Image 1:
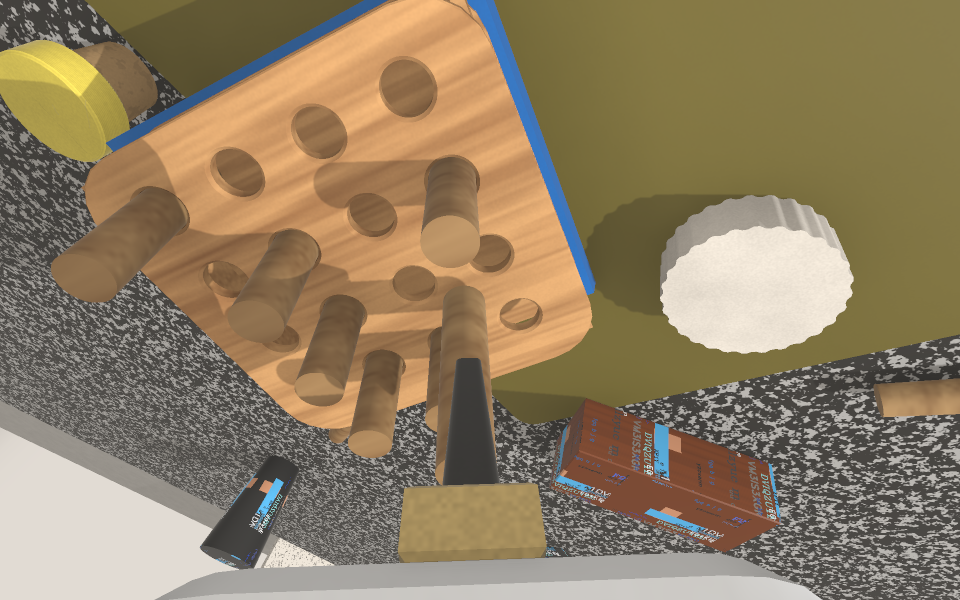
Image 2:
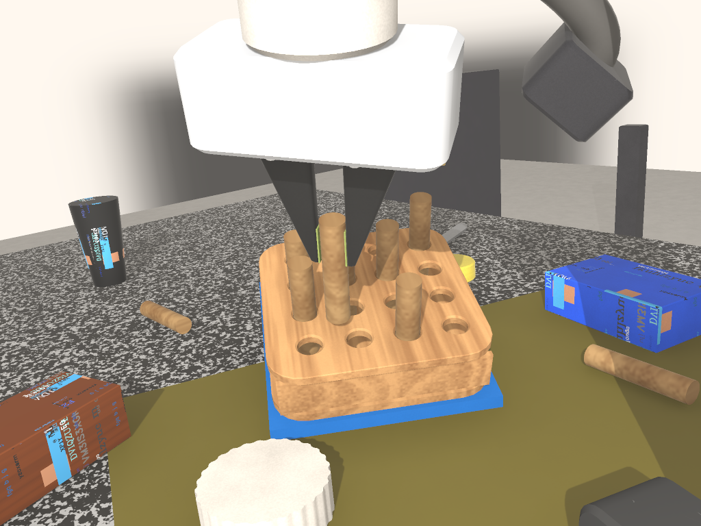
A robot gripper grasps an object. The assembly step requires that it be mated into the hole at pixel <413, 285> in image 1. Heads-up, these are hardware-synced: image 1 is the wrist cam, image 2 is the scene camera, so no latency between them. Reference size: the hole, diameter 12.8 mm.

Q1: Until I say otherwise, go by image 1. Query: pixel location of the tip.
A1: [464, 302]
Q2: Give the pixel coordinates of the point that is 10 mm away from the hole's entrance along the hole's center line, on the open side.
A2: [411, 305]
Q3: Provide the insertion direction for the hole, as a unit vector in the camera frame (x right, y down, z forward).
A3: [-0.03, -0.59, 0.81]
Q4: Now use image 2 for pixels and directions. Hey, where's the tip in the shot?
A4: [338, 316]
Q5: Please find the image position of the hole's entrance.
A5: [351, 306]
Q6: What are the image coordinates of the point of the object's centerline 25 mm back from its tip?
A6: [335, 276]
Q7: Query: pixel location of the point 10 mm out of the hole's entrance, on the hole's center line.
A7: [350, 291]
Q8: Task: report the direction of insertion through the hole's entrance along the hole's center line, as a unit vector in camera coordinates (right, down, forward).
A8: [0.04, 0.81, 0.59]
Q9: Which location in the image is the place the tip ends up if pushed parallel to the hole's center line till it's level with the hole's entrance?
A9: [338, 324]
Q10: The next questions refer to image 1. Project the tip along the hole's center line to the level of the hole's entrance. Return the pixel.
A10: [463, 292]
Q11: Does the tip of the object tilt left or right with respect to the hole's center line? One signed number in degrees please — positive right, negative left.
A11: 0
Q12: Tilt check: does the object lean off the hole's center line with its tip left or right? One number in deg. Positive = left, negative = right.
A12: 0
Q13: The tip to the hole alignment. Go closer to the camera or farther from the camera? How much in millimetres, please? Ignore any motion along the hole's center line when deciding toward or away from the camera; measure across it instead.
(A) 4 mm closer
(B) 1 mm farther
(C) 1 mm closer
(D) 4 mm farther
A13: C
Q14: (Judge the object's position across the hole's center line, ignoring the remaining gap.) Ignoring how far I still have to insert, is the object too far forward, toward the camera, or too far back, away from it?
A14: It's too far back.
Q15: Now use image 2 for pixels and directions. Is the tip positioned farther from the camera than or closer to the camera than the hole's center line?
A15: closer
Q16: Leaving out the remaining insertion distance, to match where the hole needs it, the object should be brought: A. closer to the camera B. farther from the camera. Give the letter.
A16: B
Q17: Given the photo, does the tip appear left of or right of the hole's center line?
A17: left
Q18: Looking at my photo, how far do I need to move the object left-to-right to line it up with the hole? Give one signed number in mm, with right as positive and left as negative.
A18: +7 mm
